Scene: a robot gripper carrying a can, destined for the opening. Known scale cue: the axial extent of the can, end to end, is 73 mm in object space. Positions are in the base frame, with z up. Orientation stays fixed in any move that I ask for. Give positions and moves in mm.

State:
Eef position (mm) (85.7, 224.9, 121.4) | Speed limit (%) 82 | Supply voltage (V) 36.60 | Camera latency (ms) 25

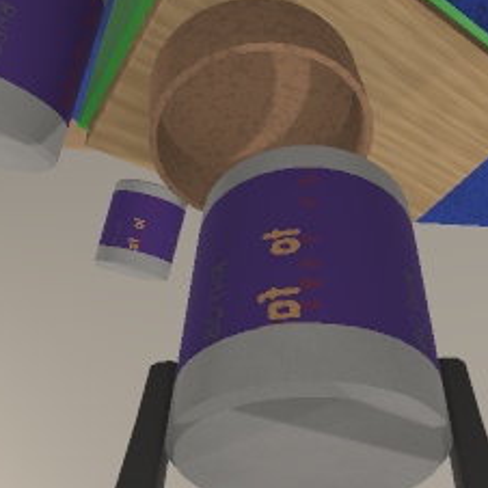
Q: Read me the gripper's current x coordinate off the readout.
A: 85.7 mm

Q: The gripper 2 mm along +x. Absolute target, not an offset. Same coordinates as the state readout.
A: (87.7, 224.9, 121.4)
